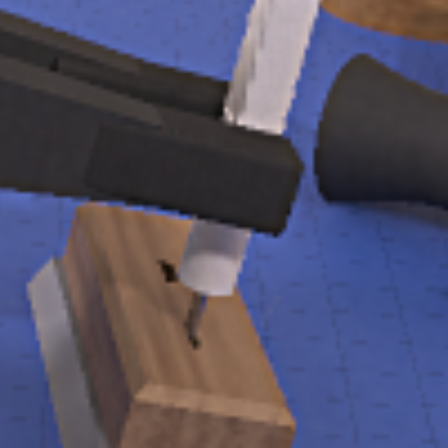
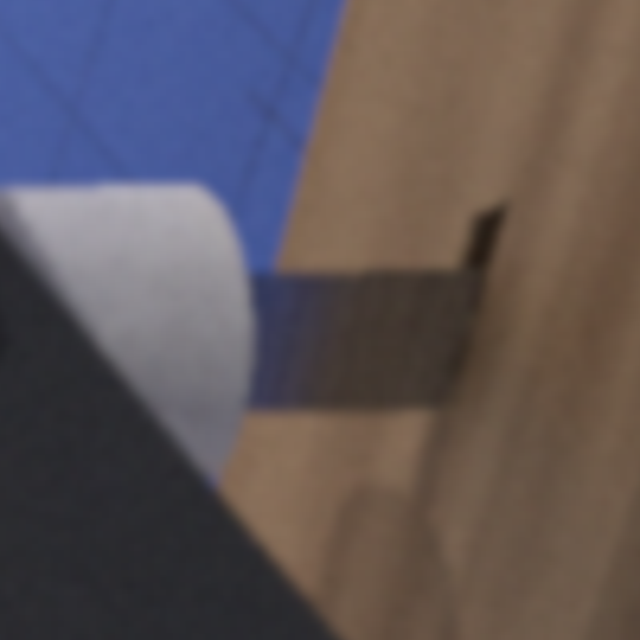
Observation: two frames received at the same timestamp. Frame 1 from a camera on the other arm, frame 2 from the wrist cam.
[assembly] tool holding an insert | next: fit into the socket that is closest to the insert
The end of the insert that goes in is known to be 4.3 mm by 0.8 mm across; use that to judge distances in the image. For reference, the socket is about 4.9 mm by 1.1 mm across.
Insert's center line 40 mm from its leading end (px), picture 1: (281,18)
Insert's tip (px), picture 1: (190,333)
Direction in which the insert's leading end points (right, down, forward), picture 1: [-0.21, 0.91, 0.36]
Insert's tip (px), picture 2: (455,331)
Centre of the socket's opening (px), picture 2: (468,278)
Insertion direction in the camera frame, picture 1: [-0.19, 0.91, 0.37]
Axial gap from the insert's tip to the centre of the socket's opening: 0.2 mm
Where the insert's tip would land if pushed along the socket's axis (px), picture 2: (462,331)
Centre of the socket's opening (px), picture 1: (194,340)
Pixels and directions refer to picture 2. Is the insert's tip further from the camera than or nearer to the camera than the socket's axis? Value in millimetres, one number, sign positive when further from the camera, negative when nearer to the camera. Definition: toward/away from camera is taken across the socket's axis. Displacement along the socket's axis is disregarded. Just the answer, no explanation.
0.5
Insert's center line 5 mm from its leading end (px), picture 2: (257,334)
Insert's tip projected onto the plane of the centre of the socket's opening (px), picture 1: (189,335)
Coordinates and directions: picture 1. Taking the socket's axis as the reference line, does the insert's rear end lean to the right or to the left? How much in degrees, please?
Right, 1 degree
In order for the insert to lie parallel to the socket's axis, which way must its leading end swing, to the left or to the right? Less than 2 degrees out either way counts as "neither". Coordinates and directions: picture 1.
neither
